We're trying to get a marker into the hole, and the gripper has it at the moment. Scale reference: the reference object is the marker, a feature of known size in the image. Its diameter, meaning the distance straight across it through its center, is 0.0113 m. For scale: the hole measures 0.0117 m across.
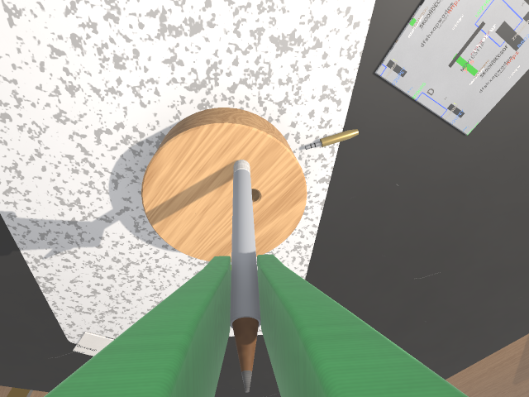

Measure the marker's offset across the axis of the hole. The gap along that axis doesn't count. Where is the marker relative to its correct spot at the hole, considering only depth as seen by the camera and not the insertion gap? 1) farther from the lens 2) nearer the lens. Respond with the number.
2

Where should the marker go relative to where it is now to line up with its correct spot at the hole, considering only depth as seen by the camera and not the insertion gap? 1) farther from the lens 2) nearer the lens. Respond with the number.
1

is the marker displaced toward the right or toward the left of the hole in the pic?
toward the left

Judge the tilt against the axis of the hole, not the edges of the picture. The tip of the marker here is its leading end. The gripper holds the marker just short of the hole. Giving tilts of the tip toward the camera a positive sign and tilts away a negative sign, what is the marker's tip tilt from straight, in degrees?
+5°

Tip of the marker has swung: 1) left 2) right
2
